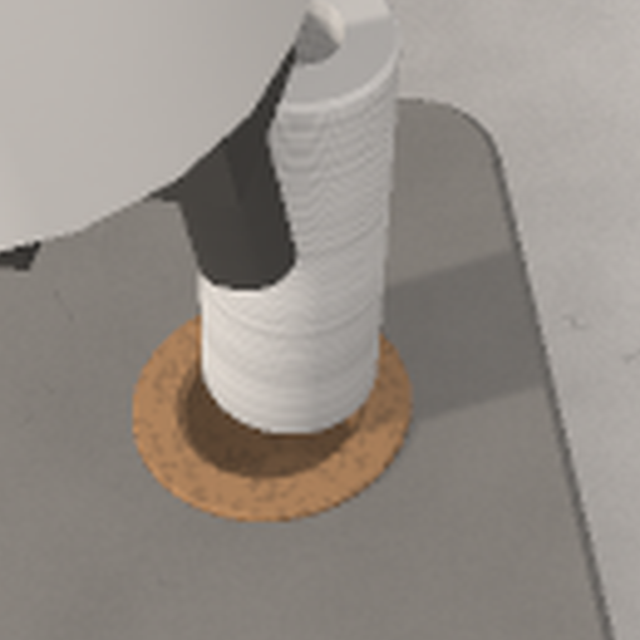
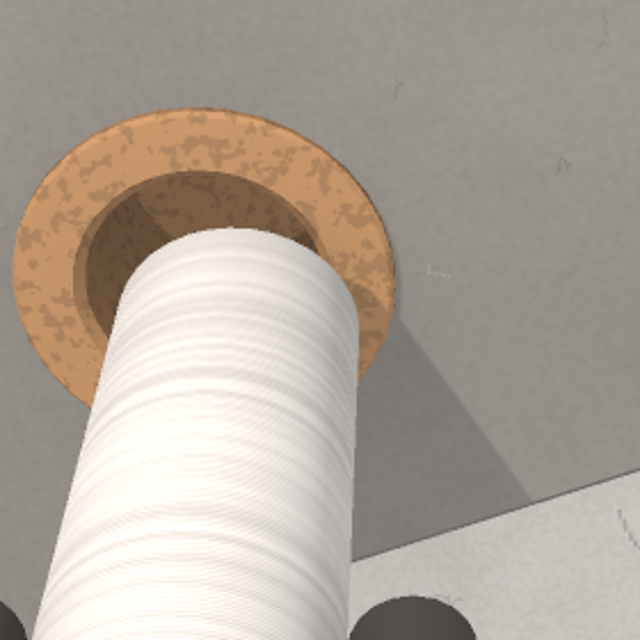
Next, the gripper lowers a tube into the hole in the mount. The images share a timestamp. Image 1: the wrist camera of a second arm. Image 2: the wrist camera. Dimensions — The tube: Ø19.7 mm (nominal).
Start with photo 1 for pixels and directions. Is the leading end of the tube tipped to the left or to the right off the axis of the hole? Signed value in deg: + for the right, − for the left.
-6

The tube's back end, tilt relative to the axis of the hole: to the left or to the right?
right

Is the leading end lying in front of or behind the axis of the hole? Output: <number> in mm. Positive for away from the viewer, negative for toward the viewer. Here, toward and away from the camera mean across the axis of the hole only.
2.3

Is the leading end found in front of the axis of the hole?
no

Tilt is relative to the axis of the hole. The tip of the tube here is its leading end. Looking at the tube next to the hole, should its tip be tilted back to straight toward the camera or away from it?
Its tip should be tilted back toward the camera.

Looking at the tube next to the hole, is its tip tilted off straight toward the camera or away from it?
Its tip is tilted off away from the camera.

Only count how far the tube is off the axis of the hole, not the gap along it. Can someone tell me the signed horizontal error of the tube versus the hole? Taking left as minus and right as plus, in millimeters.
+2.7 mm

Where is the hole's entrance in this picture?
(271, 401)

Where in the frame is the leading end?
(290, 362)

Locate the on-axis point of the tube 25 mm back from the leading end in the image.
(293, 218)

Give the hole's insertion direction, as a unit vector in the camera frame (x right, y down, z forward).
[0.01, 0.54, 0.84]

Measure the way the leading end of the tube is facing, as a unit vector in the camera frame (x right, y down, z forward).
[-0.09, 0.51, 0.85]

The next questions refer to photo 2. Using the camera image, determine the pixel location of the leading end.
(238, 328)

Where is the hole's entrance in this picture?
(203, 288)

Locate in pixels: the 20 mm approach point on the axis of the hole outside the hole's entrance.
(171, 429)

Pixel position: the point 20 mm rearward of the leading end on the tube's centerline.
(212, 504)

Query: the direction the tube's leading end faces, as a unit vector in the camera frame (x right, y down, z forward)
[0.00, -0.47, 0.88]

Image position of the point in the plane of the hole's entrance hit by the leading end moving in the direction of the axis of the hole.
(242, 306)

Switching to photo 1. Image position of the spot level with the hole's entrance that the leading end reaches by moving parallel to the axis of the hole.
(292, 381)

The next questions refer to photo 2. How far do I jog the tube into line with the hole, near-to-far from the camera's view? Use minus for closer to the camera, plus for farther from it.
-1.0 mm

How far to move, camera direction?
1.0 mm toward the camera.

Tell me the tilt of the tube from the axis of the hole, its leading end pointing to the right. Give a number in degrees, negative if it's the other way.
-1
